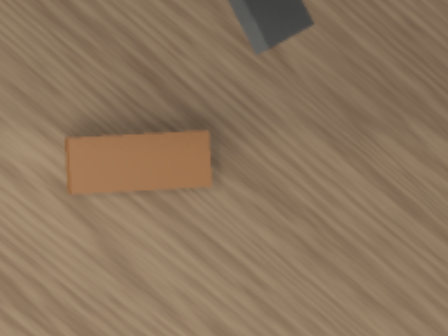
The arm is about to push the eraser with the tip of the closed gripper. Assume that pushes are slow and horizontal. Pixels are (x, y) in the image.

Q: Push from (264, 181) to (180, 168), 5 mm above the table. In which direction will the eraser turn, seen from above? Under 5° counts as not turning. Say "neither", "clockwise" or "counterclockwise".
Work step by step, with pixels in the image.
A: In the image, it goes mostly left.
The center of mass is at (137, 162).
The push's line passes through the center of mass.
Pushing left, through the center of mass, slides it with almost no turn.
Answer: neither
